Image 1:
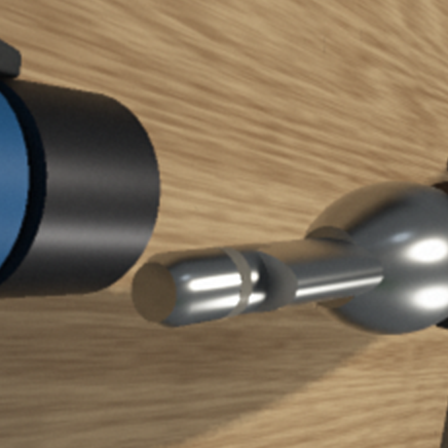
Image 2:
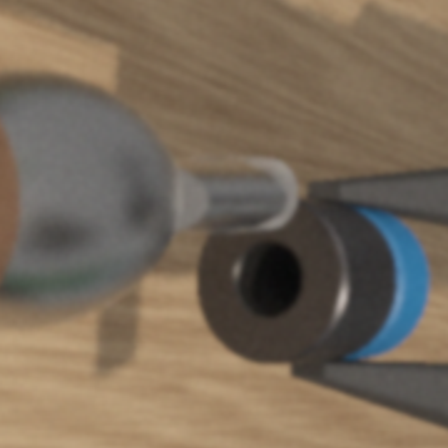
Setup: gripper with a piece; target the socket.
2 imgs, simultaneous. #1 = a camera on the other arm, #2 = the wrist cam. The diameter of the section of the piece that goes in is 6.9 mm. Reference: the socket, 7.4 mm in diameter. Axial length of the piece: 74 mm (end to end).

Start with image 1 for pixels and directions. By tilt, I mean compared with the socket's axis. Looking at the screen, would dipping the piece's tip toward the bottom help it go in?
No
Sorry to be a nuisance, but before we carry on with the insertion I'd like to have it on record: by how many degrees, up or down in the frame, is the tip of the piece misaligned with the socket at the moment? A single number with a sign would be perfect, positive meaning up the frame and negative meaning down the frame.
-4.1°
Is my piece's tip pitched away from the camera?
Yes.
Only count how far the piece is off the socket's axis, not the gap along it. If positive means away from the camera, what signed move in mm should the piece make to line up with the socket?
+2.4 mm
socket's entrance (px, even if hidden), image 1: (82, 192)
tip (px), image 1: (153, 292)
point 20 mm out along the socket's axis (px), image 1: (223, 201)
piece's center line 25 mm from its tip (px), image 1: (317, 268)
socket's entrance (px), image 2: (268, 279)
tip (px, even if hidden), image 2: (271, 193)
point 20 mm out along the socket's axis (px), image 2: (162, 274)
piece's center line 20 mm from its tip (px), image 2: (171, 195)
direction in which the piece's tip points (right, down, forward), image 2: [0.31, 0.00, 0.95]
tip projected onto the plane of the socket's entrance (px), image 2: (302, 198)
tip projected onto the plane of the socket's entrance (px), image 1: (101, 294)
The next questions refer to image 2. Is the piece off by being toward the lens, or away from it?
Toward the lens, 2.9 mm.
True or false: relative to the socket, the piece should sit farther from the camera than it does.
True
